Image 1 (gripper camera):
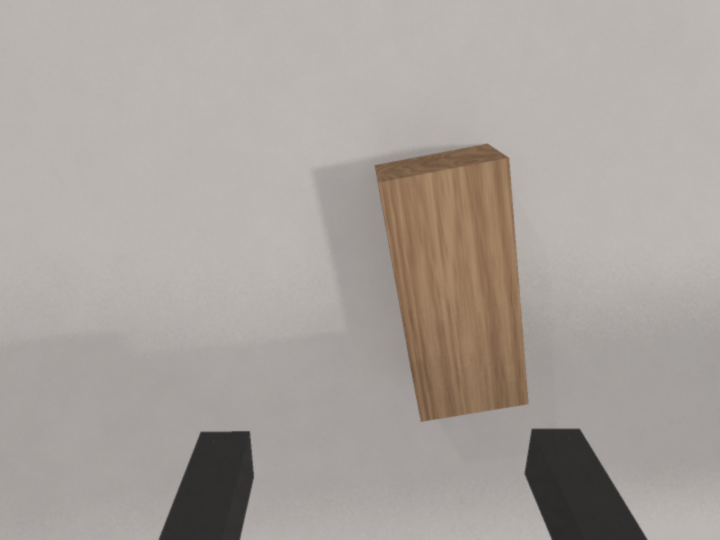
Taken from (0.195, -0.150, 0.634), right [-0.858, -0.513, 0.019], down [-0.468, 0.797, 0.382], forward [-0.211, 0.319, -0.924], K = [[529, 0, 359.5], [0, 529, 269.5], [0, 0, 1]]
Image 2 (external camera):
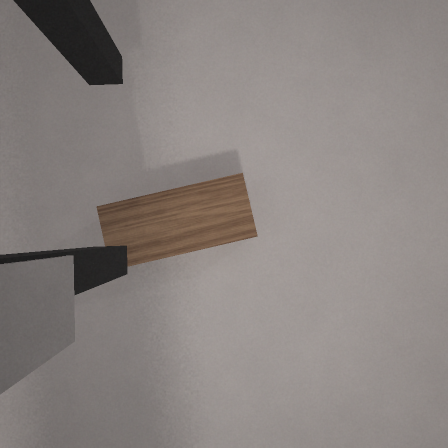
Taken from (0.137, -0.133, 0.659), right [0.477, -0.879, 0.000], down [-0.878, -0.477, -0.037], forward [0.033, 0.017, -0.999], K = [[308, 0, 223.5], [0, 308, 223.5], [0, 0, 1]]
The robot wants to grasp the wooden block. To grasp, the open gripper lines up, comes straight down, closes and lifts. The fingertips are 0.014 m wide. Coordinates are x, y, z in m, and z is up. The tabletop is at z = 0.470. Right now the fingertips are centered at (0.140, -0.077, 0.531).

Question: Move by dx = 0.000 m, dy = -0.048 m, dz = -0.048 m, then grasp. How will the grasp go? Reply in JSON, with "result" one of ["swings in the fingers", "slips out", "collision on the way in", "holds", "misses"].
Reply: {"result": "holds"}

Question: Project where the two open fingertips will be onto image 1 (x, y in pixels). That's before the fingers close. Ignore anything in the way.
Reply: (351, 233) and (576, 233)
